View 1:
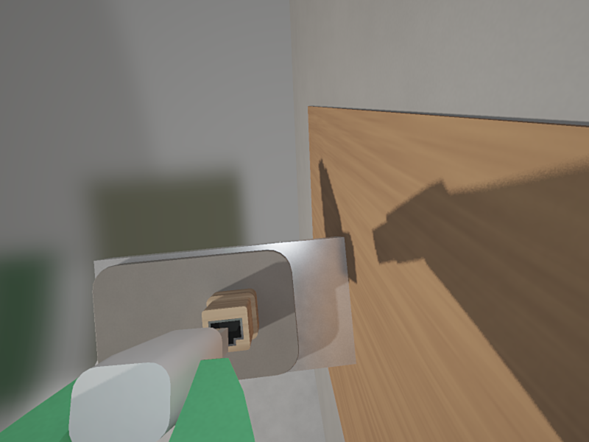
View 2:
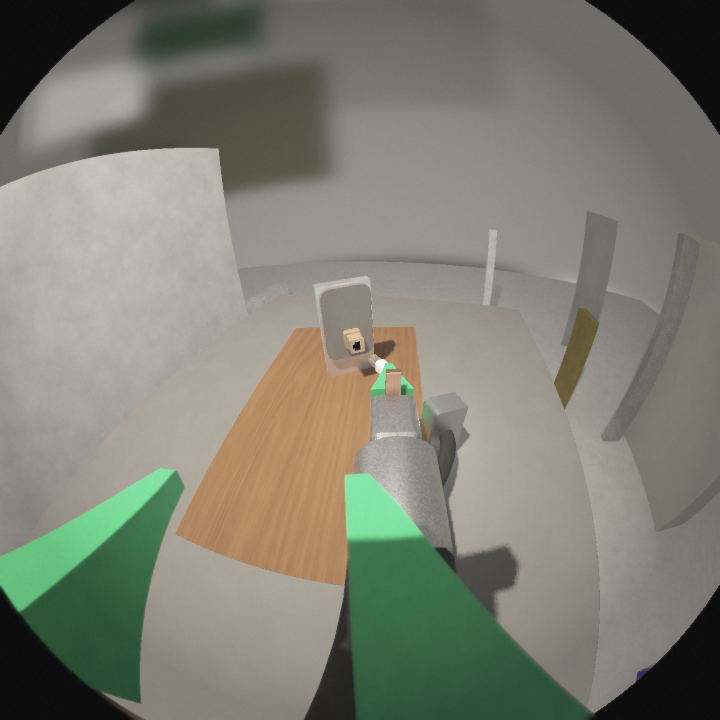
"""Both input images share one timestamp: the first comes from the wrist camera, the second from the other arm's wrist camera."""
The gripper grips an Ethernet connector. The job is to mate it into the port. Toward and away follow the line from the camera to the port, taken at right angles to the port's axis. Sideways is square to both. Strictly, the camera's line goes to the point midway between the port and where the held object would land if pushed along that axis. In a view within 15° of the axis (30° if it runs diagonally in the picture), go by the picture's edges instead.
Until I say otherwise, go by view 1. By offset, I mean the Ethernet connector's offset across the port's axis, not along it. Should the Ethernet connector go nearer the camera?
No
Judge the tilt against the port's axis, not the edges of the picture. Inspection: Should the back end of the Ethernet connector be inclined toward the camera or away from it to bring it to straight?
The back end should be inclined 9° away from the camera.
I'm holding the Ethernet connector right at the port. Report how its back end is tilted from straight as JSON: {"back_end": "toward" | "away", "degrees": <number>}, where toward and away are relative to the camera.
{"back_end": "toward", "degrees": 9}
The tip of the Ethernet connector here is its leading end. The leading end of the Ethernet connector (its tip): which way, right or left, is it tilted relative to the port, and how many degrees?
Right, 7°
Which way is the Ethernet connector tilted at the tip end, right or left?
Right
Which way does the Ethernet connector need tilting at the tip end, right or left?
Left
